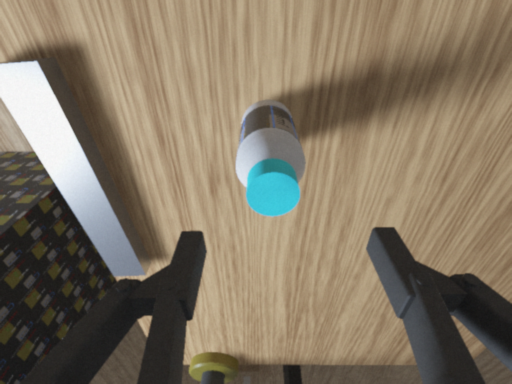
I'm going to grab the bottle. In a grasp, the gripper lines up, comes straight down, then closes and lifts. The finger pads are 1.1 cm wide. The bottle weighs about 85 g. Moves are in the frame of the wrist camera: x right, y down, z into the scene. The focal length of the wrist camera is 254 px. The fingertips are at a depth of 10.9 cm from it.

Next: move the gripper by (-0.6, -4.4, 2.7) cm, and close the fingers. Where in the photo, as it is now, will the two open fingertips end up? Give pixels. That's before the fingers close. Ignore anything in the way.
(203, 150) and (334, 146)

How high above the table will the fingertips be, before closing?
8.0 cm

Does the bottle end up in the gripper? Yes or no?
No

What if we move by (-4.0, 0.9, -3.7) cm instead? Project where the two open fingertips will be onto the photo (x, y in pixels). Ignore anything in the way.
(41, 297) and (284, 294)
